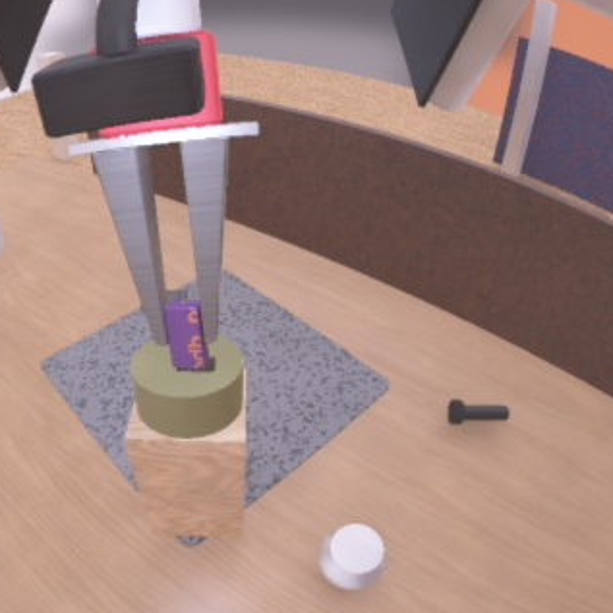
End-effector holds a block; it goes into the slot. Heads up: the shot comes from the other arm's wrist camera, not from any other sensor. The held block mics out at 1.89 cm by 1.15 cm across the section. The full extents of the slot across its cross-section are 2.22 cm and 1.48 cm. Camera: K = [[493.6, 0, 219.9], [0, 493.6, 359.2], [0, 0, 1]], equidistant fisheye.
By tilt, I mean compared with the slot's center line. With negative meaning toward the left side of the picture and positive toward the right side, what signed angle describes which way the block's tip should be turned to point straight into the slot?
-4°
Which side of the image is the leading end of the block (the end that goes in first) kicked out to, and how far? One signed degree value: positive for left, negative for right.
-4°
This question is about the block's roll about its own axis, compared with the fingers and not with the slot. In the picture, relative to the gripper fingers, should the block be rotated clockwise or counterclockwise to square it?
It should be rotated counterclockwise.
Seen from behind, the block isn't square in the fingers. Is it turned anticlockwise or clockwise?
clockwise
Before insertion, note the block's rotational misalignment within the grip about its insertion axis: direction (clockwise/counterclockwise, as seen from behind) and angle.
Clockwise, 11°
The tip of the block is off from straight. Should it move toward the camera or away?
away
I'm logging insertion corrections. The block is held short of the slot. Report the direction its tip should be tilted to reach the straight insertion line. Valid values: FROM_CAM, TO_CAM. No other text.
FROM_CAM
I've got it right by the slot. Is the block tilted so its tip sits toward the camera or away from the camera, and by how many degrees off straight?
Tip toward the camera, 7°
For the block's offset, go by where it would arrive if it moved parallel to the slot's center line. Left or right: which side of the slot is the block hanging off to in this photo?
left
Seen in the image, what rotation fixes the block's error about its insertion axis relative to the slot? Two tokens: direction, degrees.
anticlockwise 11
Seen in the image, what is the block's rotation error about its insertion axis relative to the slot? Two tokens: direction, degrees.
clockwise 11
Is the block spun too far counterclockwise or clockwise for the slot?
Clockwise
